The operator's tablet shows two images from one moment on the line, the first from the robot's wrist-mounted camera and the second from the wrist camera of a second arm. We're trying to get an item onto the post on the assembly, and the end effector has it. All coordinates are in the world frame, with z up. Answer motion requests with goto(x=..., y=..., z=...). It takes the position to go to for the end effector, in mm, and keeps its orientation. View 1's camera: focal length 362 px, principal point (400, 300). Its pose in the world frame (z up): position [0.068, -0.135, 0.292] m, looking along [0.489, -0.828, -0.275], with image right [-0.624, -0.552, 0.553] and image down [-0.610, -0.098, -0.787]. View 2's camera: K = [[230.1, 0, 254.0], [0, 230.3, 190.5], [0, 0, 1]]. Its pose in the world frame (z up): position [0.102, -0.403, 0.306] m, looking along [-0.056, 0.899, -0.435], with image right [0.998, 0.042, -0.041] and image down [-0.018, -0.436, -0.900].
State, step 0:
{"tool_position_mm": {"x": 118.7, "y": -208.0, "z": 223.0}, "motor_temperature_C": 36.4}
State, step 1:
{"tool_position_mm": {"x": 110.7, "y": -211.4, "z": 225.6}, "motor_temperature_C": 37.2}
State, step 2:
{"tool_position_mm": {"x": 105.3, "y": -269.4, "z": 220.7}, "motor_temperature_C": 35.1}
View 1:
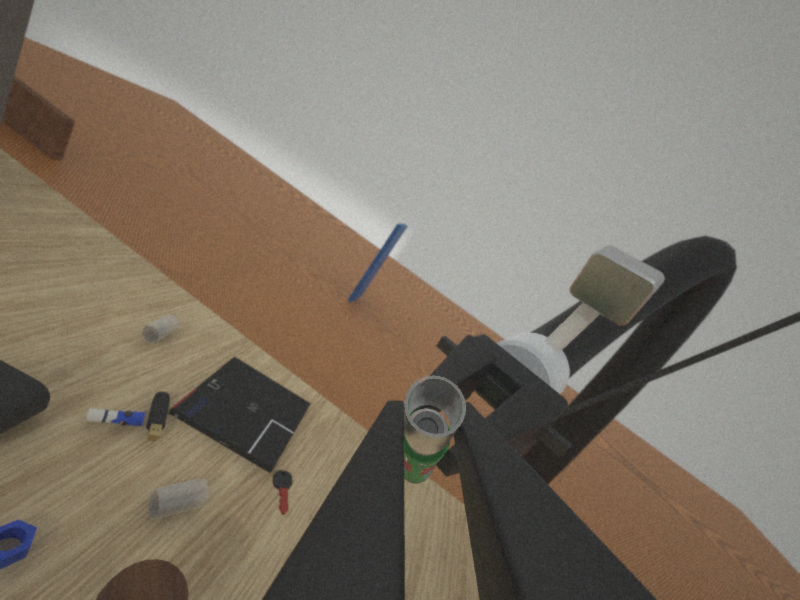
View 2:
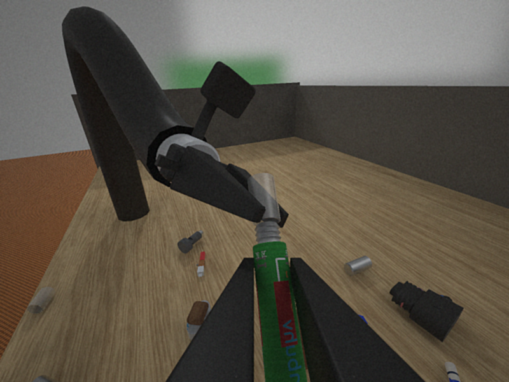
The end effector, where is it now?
{"x": 105.3, "y": -269.4, "z": 220.7}
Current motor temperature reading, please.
35.1 C
